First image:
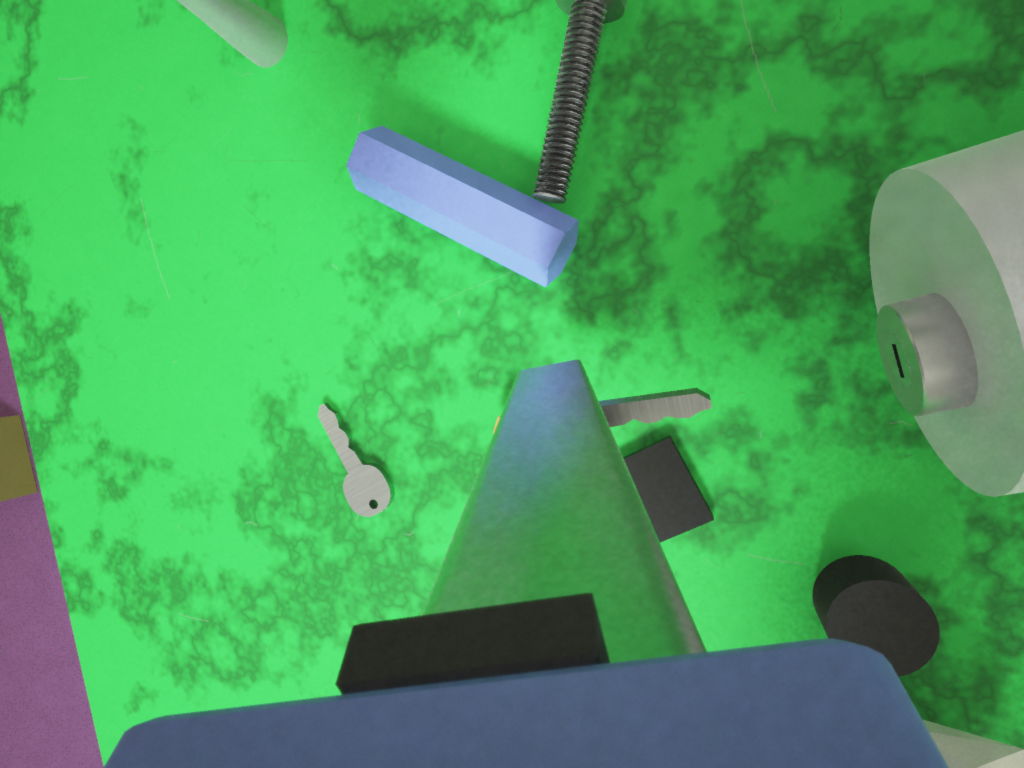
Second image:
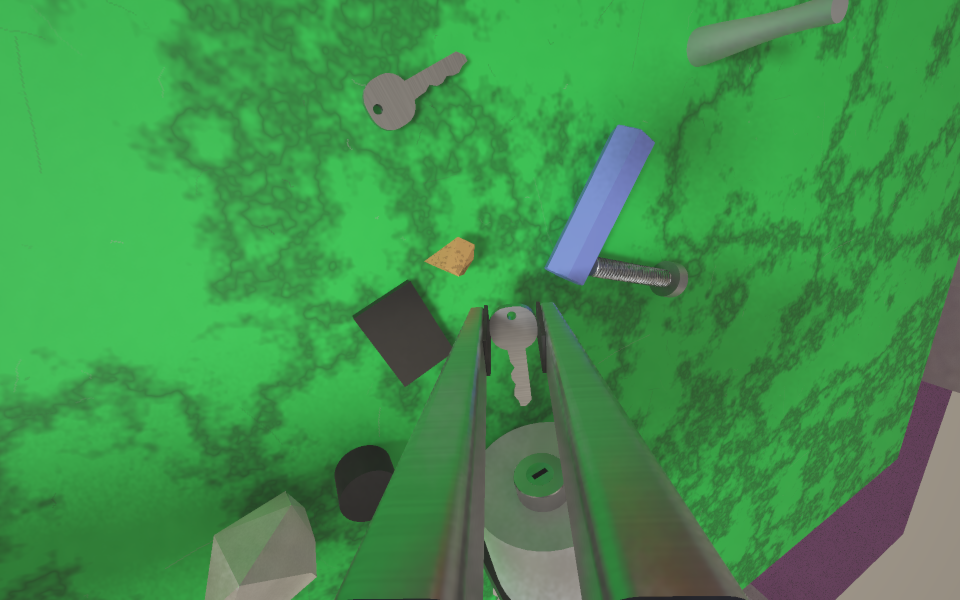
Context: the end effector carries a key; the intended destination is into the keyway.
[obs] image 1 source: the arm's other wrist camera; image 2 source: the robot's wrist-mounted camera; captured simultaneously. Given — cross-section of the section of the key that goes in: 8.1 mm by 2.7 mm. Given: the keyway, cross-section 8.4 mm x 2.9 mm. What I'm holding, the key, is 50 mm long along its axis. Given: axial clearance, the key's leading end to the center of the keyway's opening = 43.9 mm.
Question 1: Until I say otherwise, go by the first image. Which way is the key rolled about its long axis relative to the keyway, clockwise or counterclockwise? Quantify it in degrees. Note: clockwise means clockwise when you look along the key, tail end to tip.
Clockwise, 29°

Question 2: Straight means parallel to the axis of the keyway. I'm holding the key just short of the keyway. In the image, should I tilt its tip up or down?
Up

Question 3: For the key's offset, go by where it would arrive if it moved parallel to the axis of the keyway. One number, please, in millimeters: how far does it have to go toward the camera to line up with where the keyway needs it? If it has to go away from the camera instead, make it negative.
+1.3 mm

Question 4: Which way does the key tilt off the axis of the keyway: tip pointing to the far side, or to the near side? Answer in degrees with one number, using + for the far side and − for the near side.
-1
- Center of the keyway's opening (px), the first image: (898, 361)
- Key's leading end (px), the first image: (710, 401)
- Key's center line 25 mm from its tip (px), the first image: (616, 413)
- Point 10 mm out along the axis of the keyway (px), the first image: (852, 371)
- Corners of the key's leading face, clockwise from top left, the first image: (709, 394), (711, 402), (711, 408), (710, 400)
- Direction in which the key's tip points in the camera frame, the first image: [0.94, -0.14, -0.32]
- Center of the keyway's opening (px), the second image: (539, 473)
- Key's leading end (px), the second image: (523, 404)
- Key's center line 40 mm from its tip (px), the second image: (513, 326)
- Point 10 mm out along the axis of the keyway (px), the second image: (536, 459)
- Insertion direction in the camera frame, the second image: [0.23, 0.89, 0.41]
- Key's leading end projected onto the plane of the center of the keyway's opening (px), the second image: (539, 471)
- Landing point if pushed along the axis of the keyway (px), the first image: (895, 358)
